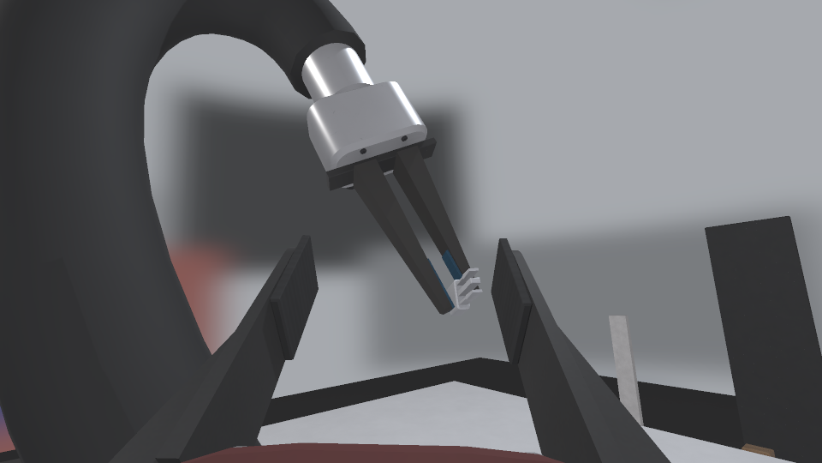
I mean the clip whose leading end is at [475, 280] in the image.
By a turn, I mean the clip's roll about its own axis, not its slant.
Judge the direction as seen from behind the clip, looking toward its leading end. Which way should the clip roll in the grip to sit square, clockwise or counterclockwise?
clockwise

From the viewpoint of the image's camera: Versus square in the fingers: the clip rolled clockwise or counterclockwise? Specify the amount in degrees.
clockwise, 22°

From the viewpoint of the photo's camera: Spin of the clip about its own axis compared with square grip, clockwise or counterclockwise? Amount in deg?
clockwise, 22°
